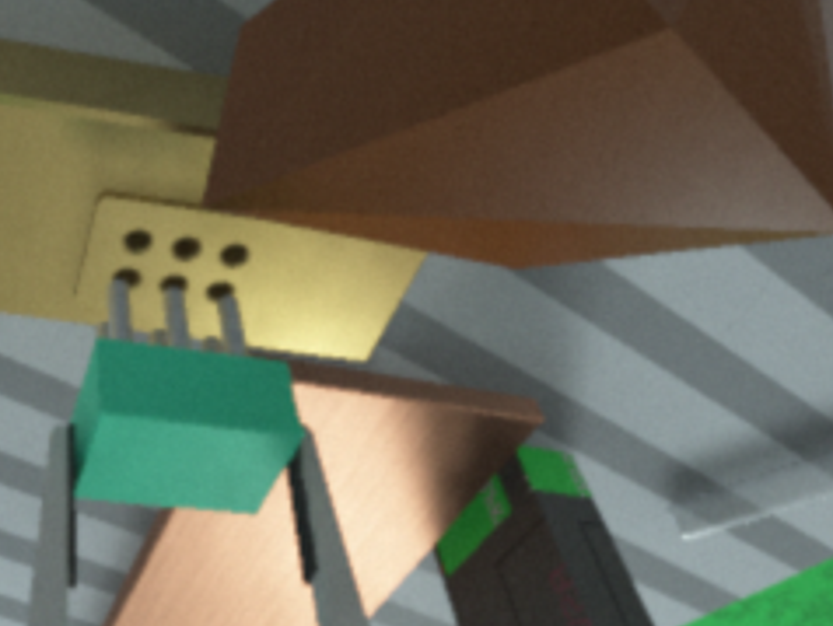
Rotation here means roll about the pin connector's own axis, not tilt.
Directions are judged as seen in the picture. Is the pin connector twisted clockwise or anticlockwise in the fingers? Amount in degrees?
clockwise, 11.6°

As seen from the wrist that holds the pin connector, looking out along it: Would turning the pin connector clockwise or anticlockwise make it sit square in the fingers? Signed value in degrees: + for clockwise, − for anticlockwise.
-11.6
